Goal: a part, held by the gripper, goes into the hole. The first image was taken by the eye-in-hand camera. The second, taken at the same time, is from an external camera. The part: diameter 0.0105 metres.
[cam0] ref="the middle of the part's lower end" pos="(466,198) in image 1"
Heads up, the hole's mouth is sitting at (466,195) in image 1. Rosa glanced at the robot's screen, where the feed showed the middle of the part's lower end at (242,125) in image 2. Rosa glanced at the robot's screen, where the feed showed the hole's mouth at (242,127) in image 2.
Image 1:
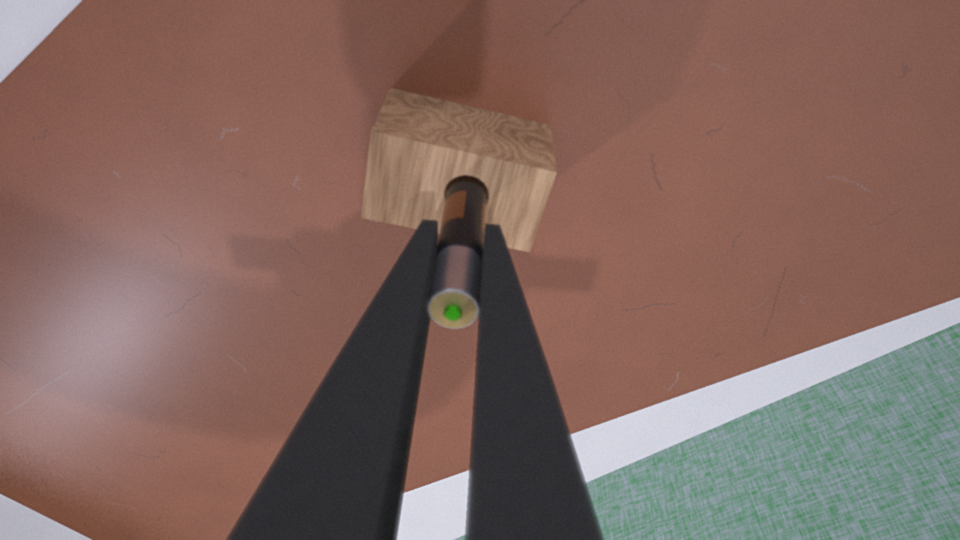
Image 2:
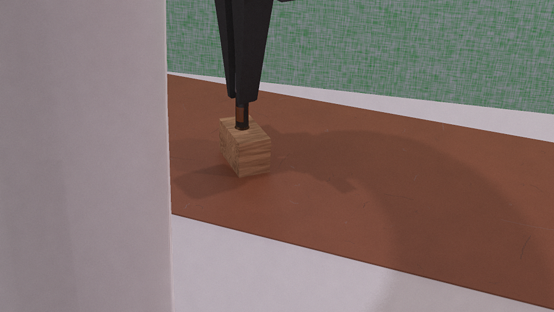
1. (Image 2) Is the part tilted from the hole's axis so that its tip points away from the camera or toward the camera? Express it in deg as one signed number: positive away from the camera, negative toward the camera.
0
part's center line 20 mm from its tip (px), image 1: (461,242)
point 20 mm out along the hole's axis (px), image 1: (461,238)
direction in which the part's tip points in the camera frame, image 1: [0.04, -0.61, 0.79]
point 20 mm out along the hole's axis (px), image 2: (242,103)
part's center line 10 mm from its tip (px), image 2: (242,113)
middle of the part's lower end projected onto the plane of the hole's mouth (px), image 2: (242,127)
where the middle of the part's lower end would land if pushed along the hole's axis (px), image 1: (466,195)
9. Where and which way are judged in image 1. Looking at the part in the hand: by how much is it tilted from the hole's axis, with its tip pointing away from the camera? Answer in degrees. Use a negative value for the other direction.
0
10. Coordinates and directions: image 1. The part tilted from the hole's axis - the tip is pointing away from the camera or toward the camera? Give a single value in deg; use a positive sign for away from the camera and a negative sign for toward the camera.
0
